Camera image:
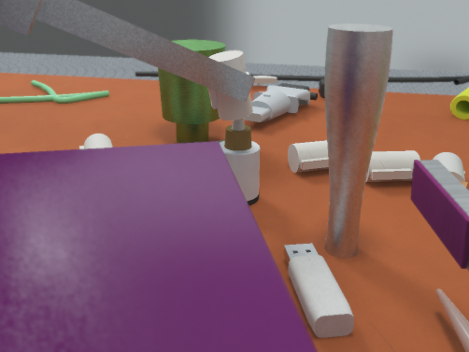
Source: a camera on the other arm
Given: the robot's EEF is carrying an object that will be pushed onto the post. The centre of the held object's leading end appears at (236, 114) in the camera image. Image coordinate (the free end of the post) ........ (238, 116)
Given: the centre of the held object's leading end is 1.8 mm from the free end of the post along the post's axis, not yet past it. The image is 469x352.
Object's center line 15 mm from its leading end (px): (230, 85)
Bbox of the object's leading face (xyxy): [219, 107, 253, 121]
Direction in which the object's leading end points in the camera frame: [0.18, 0.91, 0.38]
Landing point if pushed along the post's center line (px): (236, 117)
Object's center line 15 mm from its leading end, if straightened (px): (236, 83)
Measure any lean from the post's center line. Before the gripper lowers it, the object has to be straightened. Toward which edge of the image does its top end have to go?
Right
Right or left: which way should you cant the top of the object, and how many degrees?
Right, 11 degrees
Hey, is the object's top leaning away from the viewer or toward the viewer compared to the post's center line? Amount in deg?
5 deg toward
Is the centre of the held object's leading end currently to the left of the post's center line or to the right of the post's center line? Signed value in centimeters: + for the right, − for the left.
-0.12
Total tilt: 12 deg
